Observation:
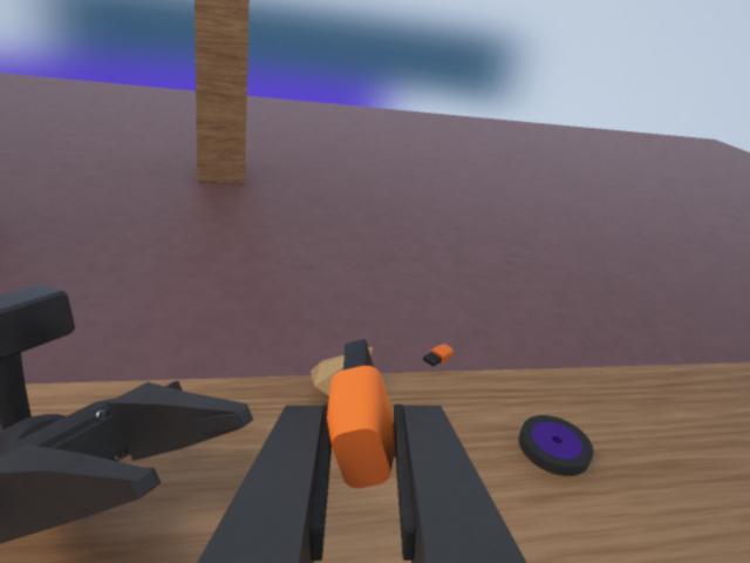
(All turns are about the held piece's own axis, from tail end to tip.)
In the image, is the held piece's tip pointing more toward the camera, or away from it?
away

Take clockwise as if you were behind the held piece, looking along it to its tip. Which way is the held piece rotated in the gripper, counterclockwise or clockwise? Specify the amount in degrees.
counterclockwise, 15°
